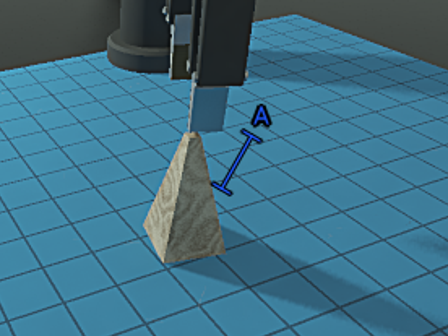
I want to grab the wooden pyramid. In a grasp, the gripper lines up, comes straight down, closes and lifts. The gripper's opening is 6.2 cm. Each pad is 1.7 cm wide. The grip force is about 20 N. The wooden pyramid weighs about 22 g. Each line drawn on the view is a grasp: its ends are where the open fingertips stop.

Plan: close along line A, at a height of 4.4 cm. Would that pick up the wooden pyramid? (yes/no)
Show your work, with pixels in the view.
Open fingertips: (221, 188) and (251, 136)
Way in: clear.
The fingers overlap it by 0.1 cm from their tips.
They only catch its edge, so the first finger pushes it aside.
Answer: no
